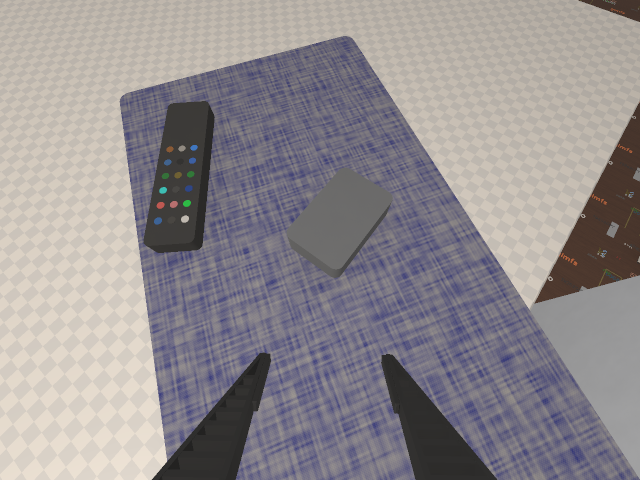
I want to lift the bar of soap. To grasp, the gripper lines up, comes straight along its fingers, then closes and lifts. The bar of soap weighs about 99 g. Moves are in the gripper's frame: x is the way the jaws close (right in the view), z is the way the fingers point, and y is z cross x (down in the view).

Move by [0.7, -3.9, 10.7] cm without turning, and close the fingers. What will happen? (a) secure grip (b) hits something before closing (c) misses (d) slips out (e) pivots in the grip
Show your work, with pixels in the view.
Open fingertips: [300, 226] and [368, 227]
Their height above the table: 3.2 cm
Way in: clear.
Between the pads: nothing. They close 0.7 cm short of it.
Answer: c
